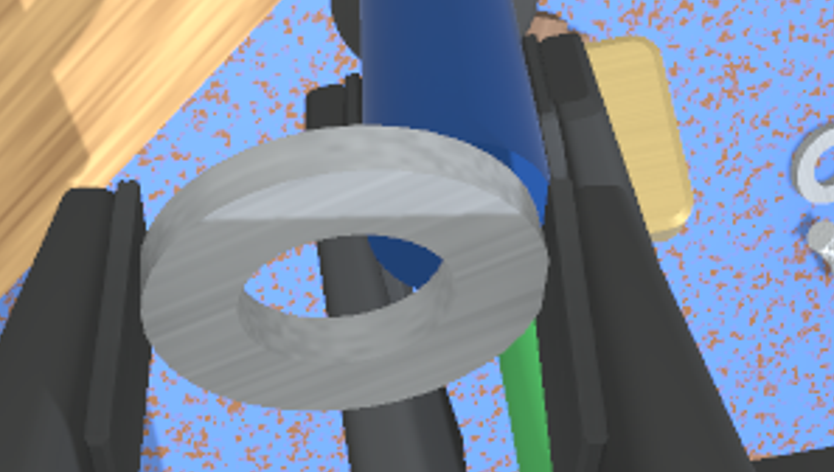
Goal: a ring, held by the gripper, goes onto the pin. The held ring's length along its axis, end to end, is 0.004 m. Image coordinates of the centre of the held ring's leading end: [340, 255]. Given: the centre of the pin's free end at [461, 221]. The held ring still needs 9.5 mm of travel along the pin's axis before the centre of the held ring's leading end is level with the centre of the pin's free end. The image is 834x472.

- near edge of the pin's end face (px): [458, 141]
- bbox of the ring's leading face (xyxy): [140, 122, 538, 366]
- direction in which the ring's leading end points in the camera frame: [-0.10, -0.74, 0.67]
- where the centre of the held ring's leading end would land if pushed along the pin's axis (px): [340, 181]

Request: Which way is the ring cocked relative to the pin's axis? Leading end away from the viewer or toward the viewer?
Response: toward

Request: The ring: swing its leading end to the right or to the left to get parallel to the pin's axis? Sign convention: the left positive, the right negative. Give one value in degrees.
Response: -5

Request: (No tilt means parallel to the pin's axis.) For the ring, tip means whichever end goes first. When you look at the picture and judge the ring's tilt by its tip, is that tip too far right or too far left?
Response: The tip is too far left.

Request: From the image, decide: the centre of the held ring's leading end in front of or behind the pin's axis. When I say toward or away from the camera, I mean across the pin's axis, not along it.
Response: in front

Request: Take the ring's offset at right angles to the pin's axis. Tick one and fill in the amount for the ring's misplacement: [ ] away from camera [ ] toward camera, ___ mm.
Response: Toward camera, 4 mm

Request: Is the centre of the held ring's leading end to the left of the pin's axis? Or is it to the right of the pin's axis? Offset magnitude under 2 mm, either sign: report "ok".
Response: left

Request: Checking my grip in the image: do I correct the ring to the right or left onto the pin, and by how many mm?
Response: Right, 9 mm
